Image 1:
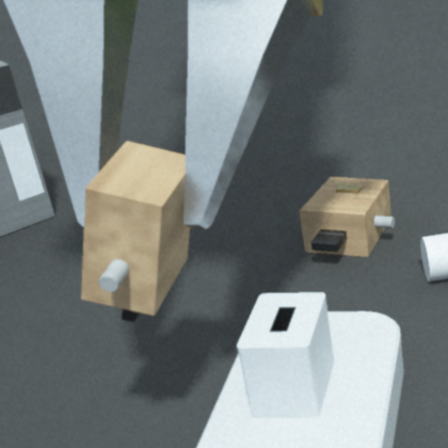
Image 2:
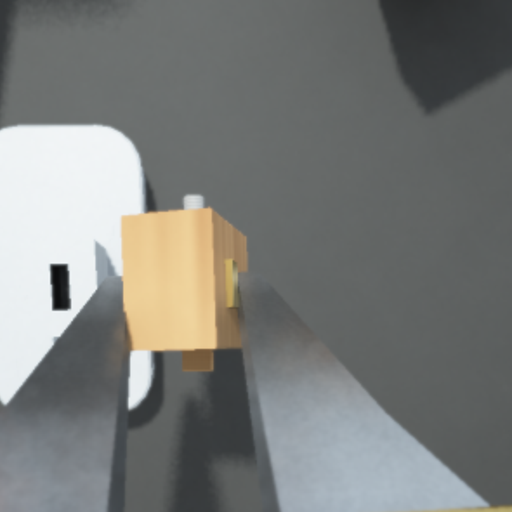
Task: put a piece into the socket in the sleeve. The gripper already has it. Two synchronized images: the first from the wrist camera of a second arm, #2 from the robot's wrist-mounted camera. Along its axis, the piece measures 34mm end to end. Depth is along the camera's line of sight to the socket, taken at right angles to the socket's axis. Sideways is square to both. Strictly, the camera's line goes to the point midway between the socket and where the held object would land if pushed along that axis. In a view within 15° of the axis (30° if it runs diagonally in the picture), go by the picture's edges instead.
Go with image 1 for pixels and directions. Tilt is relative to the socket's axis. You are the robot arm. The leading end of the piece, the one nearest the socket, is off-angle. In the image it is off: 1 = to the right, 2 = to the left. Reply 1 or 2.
2
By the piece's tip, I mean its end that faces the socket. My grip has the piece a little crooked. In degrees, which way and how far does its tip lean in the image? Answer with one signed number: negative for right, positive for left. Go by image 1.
14°
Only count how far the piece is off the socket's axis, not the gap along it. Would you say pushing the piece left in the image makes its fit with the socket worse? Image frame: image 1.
Yes
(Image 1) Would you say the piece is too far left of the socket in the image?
Yes
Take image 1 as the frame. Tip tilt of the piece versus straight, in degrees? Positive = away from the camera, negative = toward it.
+10°
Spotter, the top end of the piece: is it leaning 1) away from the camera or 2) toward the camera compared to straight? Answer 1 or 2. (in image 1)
2
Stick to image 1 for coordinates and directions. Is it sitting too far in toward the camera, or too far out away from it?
Too far out away from it
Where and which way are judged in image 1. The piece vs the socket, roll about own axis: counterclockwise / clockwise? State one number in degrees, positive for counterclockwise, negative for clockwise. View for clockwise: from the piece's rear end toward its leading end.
0
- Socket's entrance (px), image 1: (283, 319)
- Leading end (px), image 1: (135, 310)
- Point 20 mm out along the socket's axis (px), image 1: (268, 233)
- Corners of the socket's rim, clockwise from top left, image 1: (279, 306), (296, 306), (287, 331), (268, 332)
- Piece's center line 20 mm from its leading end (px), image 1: (139, 232)
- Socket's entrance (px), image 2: (60, 287)
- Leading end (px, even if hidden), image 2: (221, 297)
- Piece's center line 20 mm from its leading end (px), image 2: (194, 289)
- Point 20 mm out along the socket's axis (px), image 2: (33, 281)
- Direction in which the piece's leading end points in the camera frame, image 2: [0.22, -0.05, 0.98]
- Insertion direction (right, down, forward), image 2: [-0.08, -0.09, 0.99]
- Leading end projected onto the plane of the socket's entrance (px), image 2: (221, 297)
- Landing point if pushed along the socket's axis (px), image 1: (135, 312)
